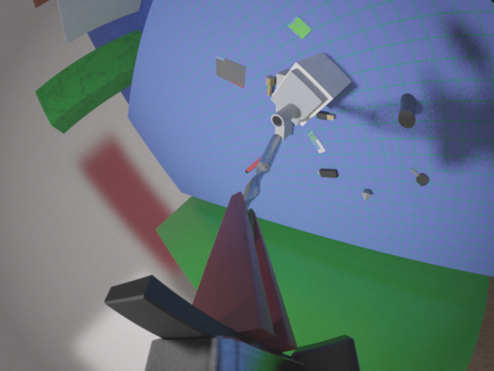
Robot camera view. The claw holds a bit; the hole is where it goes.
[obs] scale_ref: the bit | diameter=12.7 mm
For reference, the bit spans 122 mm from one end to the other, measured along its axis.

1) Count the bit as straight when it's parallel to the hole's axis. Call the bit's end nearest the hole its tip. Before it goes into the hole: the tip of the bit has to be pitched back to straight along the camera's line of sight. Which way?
Toward the lens
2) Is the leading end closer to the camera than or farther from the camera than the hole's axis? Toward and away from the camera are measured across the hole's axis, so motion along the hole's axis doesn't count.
Farther
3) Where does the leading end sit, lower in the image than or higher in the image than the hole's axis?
Lower
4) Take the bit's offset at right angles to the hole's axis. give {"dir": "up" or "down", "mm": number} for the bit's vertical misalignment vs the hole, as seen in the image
{"dir": "down", "mm": 15}
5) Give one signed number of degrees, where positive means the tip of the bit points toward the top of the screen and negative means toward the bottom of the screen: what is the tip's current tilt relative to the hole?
12
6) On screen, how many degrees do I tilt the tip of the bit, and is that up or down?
12°, down
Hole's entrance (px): [277, 121]
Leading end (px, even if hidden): [277, 138]
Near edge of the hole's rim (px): [280, 118]
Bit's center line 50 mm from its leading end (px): [264, 165]
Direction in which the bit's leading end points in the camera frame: [0.36, -0.70, 0.62]
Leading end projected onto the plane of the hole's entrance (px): [283, 132]
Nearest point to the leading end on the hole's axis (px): [270, 126]
